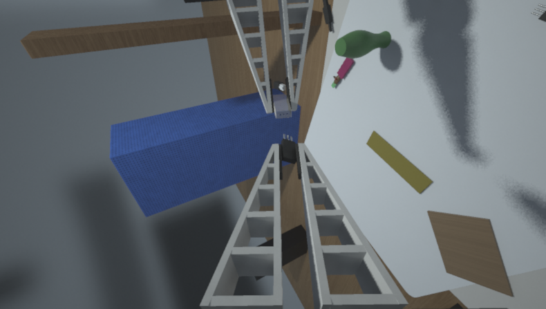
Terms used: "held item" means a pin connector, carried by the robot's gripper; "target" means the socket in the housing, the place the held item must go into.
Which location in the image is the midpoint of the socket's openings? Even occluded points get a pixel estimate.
(283, 114)
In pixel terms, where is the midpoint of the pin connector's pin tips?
(287, 135)
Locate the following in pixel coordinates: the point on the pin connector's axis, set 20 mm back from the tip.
(289, 155)
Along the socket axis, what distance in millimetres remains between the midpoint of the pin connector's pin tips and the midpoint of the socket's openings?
18.3 mm
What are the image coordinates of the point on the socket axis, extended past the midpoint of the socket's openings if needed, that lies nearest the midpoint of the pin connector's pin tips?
(287, 129)
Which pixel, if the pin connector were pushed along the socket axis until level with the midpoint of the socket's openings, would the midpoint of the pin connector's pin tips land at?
(283, 120)
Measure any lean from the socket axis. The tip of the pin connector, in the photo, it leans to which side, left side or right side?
right
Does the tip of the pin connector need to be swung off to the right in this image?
No.
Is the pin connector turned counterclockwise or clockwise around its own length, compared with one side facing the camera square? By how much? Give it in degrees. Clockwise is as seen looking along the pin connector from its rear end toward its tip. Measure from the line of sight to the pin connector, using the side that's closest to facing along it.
Unclear from this view: probably between 43° clockwise and 10° clockwise. A closer look or another angle would help.
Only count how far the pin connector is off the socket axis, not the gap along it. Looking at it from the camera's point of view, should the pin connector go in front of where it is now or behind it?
front
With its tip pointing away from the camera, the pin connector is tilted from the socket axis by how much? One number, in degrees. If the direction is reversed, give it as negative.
2
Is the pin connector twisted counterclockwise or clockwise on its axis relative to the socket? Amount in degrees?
Hard to tell from this view: probably between 51° clockwise and 18° clockwise. I'd look again from closer, or from another side.
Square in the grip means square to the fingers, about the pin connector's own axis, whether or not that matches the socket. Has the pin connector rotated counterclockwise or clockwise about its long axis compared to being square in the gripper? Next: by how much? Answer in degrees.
Unclear from this view: probably between 29° clockwise and 4° counterclockwise. A closer look or another angle would help.
